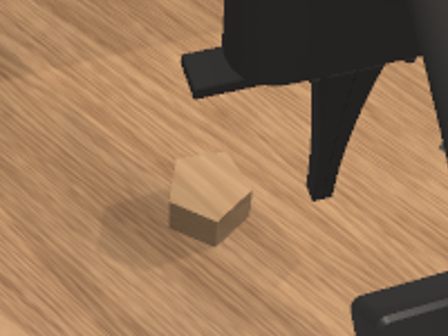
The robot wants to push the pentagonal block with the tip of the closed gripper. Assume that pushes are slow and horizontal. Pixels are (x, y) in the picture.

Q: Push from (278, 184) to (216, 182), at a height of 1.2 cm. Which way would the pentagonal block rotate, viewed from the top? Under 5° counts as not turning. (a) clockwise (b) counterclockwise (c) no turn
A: b
